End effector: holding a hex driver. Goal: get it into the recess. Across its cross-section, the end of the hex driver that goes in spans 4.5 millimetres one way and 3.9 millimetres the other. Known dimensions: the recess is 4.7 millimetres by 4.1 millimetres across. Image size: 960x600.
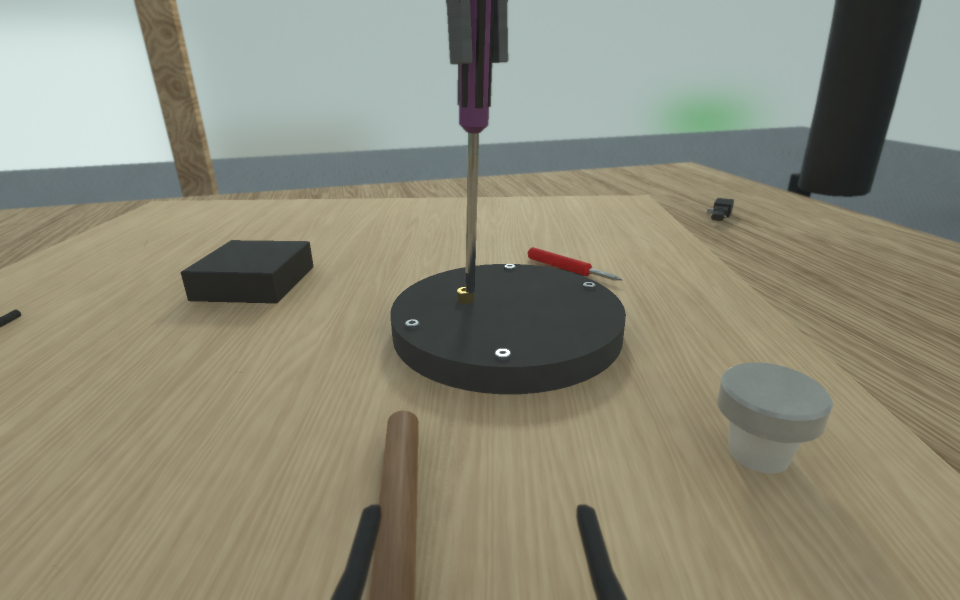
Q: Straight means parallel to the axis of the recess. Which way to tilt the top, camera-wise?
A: Away from the camera.

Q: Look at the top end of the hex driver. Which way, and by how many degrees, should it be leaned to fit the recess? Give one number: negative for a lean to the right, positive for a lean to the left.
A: +2°

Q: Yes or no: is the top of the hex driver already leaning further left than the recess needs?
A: no

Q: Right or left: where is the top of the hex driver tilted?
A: right

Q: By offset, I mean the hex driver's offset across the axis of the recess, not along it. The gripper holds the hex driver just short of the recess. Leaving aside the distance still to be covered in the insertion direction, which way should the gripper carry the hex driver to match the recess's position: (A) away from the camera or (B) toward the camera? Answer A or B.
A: A

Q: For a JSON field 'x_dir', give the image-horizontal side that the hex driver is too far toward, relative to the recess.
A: right
